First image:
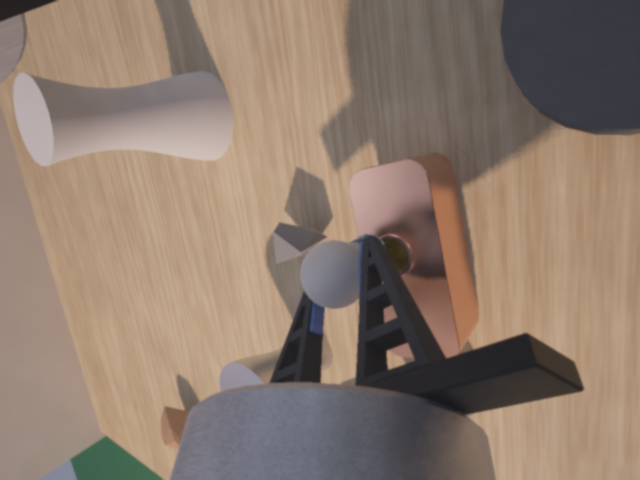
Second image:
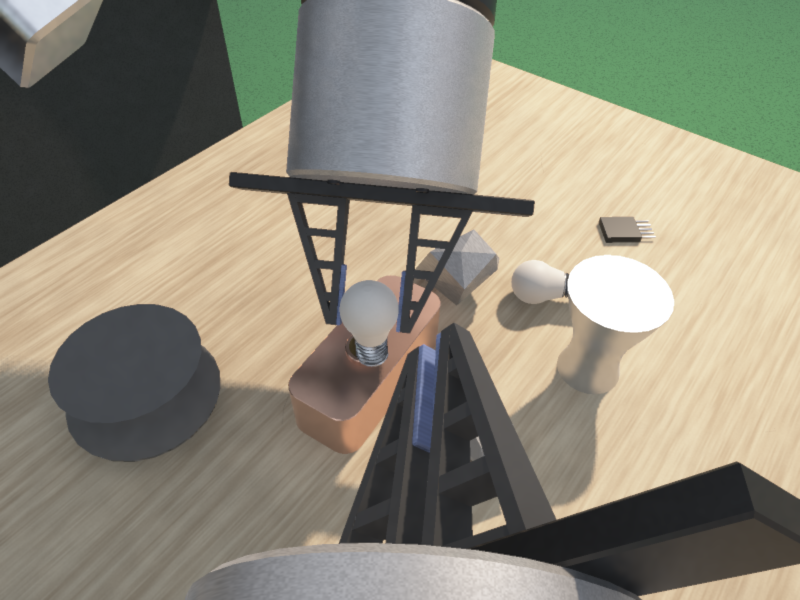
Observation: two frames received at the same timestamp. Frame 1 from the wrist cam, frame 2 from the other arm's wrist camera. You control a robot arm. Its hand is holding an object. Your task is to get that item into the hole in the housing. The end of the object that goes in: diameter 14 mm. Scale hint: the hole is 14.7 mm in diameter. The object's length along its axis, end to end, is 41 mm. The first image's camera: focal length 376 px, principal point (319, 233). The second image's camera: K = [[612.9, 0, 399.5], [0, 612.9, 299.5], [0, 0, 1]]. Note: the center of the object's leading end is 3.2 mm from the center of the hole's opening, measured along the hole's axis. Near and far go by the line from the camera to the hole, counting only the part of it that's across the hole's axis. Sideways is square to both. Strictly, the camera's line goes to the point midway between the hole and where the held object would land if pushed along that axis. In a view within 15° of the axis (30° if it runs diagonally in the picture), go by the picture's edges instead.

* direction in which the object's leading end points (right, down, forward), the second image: [0.01, 0.69, 0.72]
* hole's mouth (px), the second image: (365, 345)
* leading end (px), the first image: (371, 248)
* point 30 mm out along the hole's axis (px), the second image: (363, 301)
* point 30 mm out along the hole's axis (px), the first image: (353, 282)
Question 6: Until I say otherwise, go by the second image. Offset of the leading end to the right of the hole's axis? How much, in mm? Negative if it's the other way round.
3.0
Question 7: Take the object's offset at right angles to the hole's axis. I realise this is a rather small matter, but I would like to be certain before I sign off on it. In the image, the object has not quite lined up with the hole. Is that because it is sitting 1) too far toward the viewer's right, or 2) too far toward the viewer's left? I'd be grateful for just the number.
1
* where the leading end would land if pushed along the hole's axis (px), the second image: (372, 359)
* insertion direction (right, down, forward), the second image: [-0.01, 0.66, 0.75]
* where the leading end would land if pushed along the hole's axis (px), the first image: (374, 246)
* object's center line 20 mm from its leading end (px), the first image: (347, 265)
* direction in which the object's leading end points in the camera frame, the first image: [0.55, -0.27, 0.79]
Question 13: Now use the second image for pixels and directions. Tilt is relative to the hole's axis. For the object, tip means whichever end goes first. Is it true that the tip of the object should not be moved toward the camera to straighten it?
Yes
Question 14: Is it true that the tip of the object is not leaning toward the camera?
No
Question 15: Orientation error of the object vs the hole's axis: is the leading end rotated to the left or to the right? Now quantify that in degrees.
1 degree right
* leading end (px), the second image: (372, 355)
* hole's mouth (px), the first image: (392, 256)
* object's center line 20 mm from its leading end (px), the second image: (370, 324)
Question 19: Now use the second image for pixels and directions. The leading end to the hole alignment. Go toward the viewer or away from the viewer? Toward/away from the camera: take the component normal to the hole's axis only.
away
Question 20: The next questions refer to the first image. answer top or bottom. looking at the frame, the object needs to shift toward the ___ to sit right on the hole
bottom
